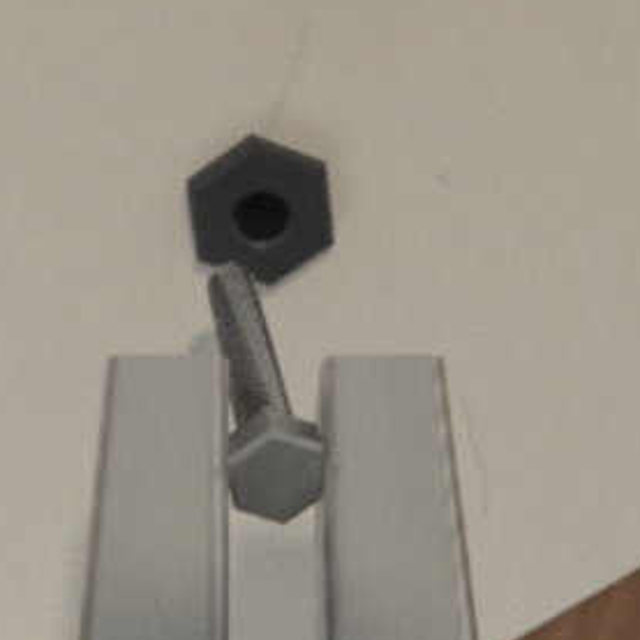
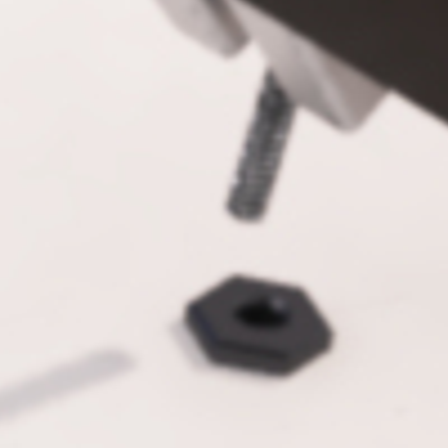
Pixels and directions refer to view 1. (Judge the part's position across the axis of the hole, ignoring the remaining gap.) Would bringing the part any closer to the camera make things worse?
No
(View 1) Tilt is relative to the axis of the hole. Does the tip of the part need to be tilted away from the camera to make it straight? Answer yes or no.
no
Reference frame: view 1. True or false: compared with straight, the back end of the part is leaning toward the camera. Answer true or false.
true
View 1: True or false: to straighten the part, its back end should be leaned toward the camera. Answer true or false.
false
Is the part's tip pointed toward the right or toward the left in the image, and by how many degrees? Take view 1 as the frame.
Toward the left, 4°
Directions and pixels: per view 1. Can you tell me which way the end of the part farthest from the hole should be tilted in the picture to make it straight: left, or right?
Left
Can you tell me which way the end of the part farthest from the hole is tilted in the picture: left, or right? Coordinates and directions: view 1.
Right
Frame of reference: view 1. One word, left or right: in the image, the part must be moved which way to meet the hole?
right
